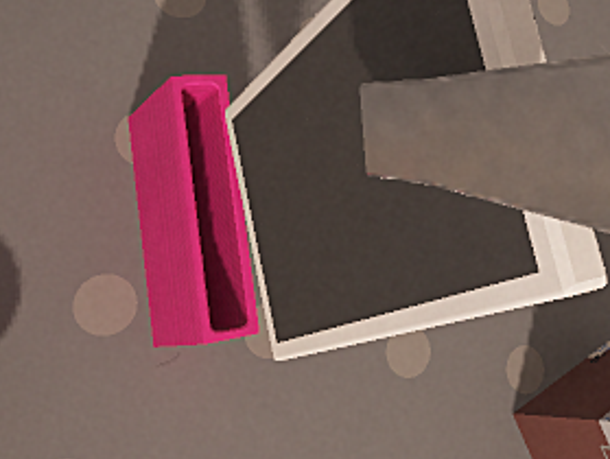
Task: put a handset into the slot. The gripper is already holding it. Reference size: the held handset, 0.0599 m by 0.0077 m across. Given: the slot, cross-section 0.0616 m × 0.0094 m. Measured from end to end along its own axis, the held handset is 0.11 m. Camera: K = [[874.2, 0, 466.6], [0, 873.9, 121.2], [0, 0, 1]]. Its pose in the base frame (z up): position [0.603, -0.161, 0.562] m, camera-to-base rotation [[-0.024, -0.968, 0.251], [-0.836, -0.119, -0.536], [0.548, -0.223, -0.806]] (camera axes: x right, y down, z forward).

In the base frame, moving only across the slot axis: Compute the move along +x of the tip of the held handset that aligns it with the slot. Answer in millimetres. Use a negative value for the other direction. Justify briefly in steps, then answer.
Move toward the bottom of the picture ≈ -10.1 mm, along [-0.91, -0.42, 0.00]
Move to the far side ≈ -2.1 mm, along [0.42, -0.91, 0.00]
x: -10.1 × -0.91 + -2.1 × 0.42 = 8.3 mm
Answer: +8.3

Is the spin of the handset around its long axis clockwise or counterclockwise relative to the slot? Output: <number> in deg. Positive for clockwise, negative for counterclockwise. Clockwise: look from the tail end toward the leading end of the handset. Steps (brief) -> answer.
Across its leading end, its midline runs from x=238, y=113 to x=287, y=352
Matched to the slot, that would run from x=243, y=113 to x=282, y=354
So it's rolled about 2° counterclockwise
Answer: -2

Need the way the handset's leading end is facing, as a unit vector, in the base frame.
[-0.07, -0.04, -1.00]

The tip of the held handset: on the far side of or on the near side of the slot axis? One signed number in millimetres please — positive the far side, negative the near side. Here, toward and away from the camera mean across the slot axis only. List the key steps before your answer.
Leading end at x=262, y=230, slot at x=215, y=204
Gap along the axis ≈ 17.0 mm
Pushed straight in, it lands at x=238, y=238
Its miss has a component of 8.3 px to the far side
Scale that way ≈ 3.94 px/mm
Offset = 8.3 / 3.94 = 2.1 mm
Answer: +2.1

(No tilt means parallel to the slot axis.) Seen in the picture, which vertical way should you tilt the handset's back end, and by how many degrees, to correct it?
Down, 5°

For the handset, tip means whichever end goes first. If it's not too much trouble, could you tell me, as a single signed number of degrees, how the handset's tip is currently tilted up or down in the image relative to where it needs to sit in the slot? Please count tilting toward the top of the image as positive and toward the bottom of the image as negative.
-5°

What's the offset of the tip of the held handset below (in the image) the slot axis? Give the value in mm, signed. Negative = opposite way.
+10.1

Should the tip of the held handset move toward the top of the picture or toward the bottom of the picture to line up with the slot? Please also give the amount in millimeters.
up, 10.1 mm

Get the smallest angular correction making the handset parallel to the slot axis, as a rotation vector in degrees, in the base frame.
[2, -4, 0]

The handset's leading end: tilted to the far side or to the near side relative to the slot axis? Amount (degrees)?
0 deg

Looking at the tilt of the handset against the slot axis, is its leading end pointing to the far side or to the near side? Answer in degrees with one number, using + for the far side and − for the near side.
0

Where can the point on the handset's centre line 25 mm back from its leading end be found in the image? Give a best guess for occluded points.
x=301, y=206

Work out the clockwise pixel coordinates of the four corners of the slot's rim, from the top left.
x=181, y=84, x=218, y=83, x=249, y=325, x=212, y=332

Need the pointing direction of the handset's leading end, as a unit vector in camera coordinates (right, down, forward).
[-0.52, 0.30, 0.80]

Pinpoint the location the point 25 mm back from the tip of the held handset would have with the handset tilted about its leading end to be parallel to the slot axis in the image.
x=305, y=215
